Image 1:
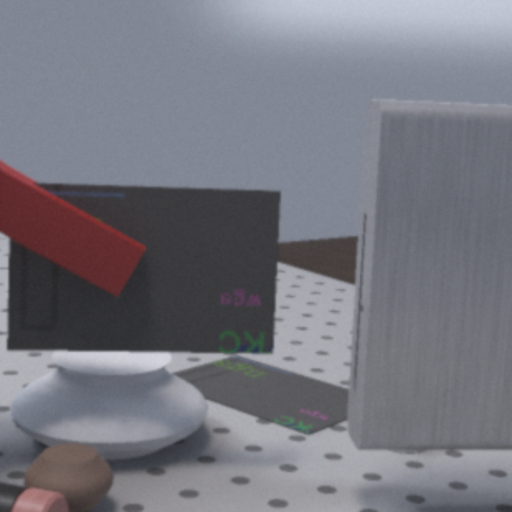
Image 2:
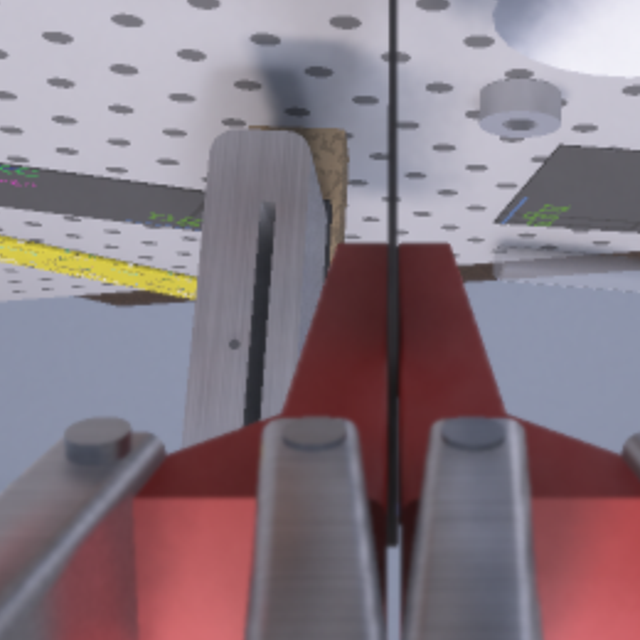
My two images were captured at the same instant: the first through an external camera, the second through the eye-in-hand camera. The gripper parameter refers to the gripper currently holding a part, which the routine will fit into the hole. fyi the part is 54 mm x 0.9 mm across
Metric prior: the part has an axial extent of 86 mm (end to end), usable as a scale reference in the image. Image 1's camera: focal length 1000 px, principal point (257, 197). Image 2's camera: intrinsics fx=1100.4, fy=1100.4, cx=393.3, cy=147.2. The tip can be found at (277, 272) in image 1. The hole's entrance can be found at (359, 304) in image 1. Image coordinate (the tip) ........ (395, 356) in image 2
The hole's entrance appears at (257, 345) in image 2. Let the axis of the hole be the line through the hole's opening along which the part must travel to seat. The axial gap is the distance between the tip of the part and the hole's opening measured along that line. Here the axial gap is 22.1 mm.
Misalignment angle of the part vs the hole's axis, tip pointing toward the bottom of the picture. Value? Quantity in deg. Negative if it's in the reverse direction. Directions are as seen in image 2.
0.0

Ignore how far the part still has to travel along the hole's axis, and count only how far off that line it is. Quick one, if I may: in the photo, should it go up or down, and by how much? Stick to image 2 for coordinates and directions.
Up, 4.8 mm

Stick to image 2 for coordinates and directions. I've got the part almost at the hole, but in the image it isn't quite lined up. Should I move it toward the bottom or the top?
top

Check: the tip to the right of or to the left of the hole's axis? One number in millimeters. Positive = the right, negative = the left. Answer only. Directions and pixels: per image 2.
26.0

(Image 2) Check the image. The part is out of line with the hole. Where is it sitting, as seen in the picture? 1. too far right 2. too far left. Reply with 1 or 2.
1

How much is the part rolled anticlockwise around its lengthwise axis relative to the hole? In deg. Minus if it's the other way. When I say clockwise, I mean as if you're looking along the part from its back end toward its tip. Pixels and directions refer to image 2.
2.3
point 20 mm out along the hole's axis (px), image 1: (294, 303)
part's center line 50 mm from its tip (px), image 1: (123, 269)
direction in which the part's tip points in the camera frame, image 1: [0.99, 0.03, 0.12]
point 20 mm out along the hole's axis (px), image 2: (243, 329)
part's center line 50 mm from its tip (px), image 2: (394, 305)
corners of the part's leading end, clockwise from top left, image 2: (392, 208), (397, 208), (398, 517), (392, 517)
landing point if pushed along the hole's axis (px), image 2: (395, 371)
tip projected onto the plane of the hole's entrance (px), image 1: (343, 274)

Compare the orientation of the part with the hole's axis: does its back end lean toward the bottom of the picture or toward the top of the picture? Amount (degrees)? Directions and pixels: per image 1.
0.0 degrees
